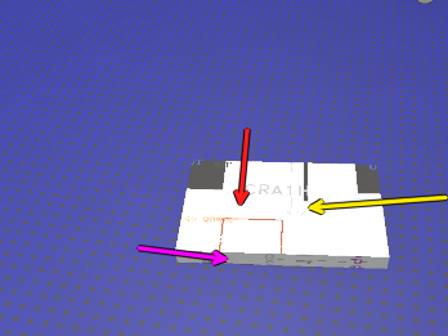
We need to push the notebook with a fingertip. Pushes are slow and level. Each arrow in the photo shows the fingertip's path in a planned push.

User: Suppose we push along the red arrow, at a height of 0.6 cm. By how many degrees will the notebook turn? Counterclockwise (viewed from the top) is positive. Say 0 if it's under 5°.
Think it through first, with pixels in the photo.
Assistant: The push goes from (247, 130) to (240, 202).
In the photo, it goes mostly down.
The center of mass is at (282, 210).
The push's line passes left of the center of mass.
Pushing down, left of the center of mass, turns it counterclockwise.
Answer: 23
